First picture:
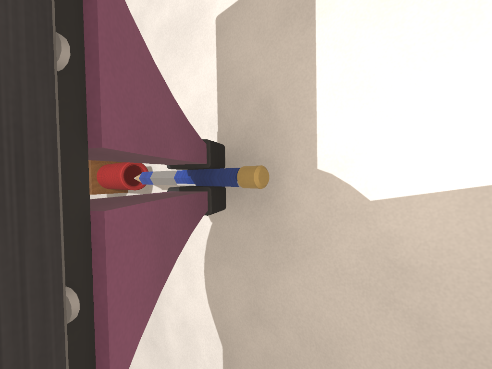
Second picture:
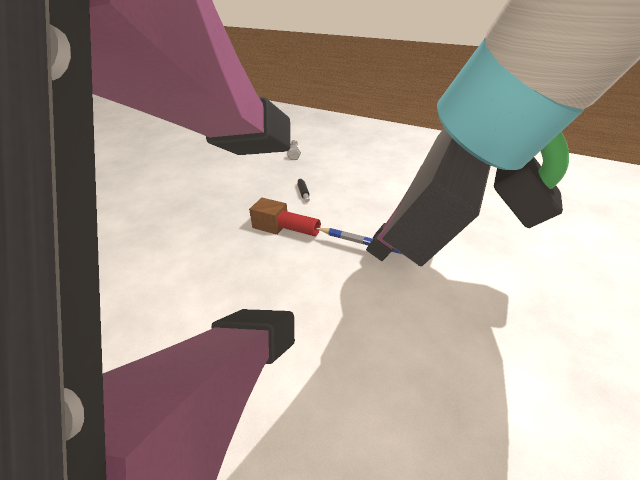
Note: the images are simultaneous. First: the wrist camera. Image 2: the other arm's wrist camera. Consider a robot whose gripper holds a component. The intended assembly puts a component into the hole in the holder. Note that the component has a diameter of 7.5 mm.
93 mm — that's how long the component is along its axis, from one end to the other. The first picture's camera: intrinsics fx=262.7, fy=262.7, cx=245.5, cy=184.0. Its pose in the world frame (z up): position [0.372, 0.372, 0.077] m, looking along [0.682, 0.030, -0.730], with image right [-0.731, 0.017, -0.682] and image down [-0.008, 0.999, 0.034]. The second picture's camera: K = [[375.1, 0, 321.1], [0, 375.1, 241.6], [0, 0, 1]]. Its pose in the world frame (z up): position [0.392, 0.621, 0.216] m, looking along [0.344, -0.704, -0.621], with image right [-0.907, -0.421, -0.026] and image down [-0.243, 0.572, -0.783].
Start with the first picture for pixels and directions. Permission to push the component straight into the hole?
Yes. It's lined up and straight, so slide it straight in.
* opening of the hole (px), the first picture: (135, 175)
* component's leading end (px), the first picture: (134, 178)
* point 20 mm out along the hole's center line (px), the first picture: (153, 175)
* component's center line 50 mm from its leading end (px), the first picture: (185, 177)
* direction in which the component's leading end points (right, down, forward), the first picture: [-0.73, -0.01, 0.68]
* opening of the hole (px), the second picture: (317, 227)
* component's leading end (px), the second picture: (316, 228)
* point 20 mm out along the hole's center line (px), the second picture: (337, 233)
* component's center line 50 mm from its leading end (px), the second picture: (368, 241)
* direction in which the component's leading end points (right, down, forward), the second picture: [-0.90, -0.24, 0.35]
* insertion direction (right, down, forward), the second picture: [-0.91, -0.24, 0.34]
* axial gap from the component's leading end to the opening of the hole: 0.2 mm
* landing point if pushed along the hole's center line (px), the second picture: (316, 228)
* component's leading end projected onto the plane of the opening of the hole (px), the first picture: (134, 178)
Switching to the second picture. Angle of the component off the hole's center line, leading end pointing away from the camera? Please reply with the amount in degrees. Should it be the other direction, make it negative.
0
